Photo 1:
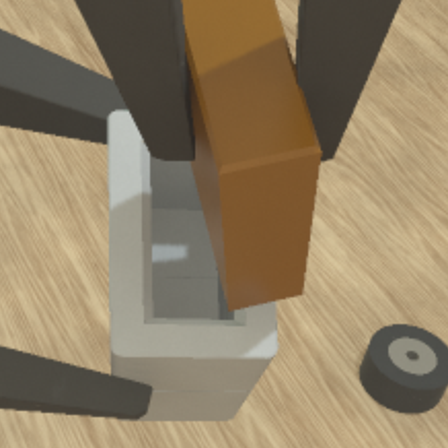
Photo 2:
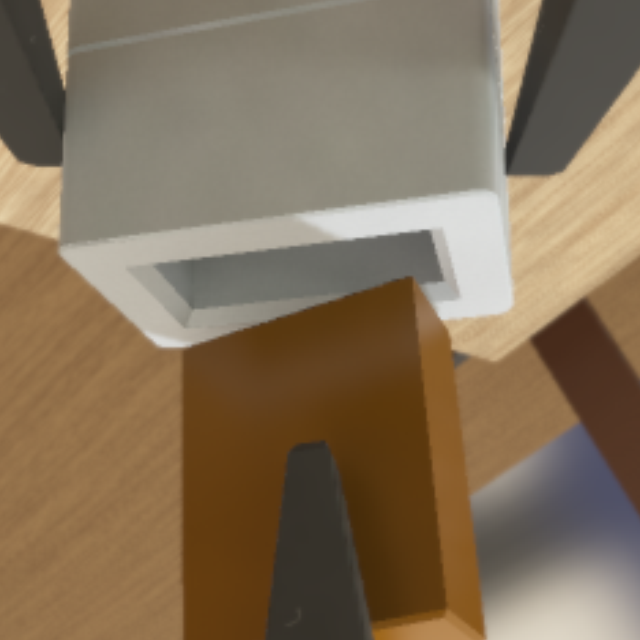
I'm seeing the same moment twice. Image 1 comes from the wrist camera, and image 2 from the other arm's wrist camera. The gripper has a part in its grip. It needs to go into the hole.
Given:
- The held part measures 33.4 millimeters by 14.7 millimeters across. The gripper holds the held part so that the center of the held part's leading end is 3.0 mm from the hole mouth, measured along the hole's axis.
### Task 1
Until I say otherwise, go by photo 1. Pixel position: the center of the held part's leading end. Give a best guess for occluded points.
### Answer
[245, 229]

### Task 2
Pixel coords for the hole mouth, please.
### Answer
[192, 232]

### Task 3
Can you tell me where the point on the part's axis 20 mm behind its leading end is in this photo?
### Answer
[244, 167]

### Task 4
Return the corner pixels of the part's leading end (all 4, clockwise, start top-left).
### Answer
[195, 168], [258, 155], [297, 294], [231, 309]

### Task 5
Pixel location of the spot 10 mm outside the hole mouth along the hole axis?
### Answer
[197, 207]

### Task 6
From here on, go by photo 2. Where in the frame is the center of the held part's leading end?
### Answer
[315, 336]

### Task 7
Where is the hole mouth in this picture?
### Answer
[299, 284]

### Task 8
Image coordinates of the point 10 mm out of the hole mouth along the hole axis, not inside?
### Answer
[300, 358]

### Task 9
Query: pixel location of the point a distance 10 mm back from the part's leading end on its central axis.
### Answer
[319, 401]

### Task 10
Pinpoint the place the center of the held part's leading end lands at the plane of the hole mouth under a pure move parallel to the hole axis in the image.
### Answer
[315, 315]

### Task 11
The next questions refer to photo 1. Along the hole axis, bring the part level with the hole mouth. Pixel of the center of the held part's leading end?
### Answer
[242, 236]

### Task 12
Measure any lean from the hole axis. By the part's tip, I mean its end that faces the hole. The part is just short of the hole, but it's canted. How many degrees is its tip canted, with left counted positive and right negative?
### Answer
-11°

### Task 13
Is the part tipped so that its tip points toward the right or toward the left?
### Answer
Its tip points toward the right.

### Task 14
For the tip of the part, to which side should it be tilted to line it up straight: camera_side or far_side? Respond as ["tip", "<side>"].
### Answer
["tip", "far_side"]

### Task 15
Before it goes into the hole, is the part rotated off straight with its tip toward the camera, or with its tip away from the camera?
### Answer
It's rotated with its tip toward the camera.

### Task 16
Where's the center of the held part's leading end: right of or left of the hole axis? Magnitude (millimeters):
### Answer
10.0 mm right

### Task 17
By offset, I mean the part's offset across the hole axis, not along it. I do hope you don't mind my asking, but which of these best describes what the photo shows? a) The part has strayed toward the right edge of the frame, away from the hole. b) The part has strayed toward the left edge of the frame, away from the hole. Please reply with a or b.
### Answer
a

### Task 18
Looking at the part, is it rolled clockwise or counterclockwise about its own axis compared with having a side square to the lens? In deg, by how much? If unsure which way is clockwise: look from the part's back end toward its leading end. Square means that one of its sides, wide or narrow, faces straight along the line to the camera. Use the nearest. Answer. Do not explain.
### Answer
13° counterclockwise

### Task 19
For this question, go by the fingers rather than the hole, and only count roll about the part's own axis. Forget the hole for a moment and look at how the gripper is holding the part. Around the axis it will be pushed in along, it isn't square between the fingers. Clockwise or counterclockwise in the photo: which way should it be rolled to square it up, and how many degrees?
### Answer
clockwise, 15 degrees

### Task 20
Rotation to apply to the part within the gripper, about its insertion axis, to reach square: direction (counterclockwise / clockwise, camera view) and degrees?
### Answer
clockwise, 15°

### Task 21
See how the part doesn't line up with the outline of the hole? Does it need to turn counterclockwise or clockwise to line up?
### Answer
clockwise

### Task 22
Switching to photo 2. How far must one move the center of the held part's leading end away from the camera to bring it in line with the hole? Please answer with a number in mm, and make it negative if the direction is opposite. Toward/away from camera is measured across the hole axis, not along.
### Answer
-10.0

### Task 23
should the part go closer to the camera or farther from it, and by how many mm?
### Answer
closer to the camera, 10.0 mm
